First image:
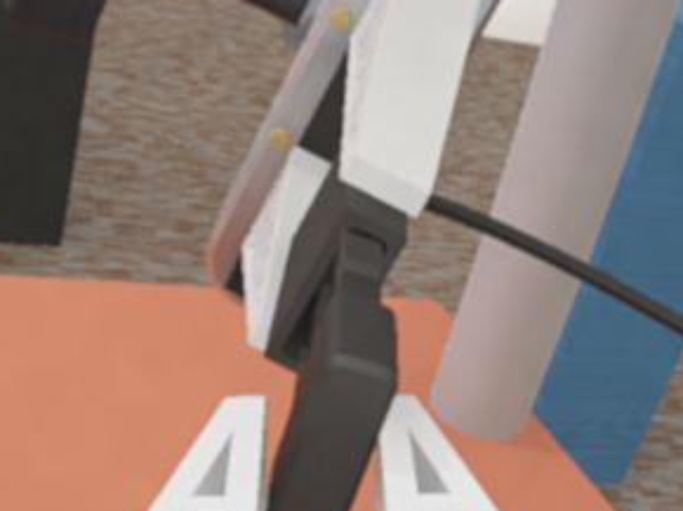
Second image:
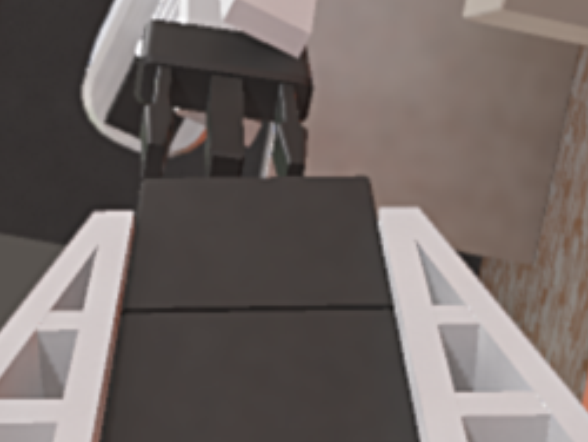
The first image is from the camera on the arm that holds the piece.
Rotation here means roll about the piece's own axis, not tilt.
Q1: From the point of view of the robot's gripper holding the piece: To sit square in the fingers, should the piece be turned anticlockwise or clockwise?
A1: Anticlockwise
